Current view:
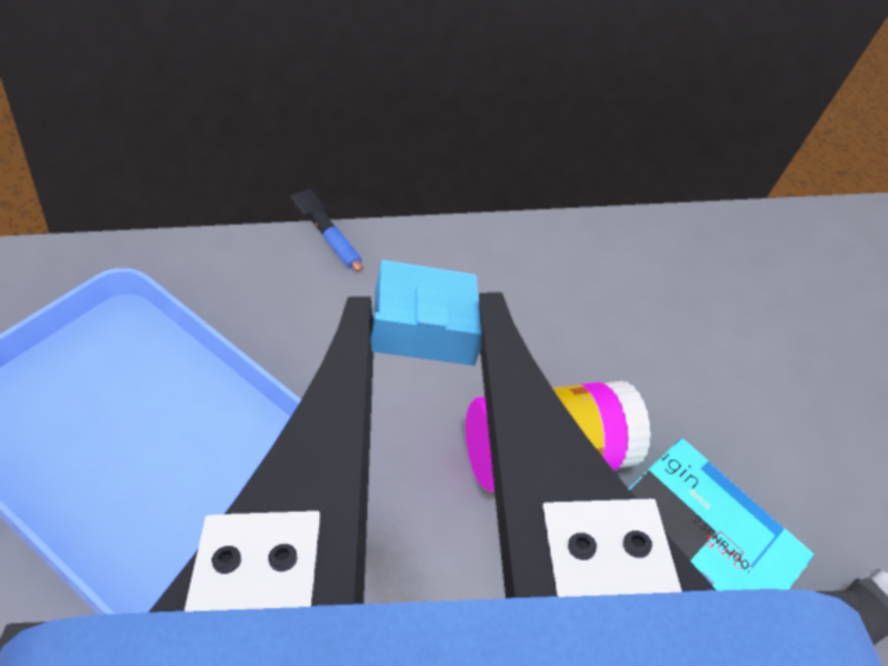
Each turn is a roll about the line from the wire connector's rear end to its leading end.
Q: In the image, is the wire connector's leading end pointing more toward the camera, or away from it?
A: away
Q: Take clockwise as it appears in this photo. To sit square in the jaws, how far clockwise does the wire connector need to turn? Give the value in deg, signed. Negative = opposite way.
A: -13
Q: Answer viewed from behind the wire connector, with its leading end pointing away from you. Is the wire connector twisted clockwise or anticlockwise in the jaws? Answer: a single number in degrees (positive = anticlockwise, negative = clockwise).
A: -13
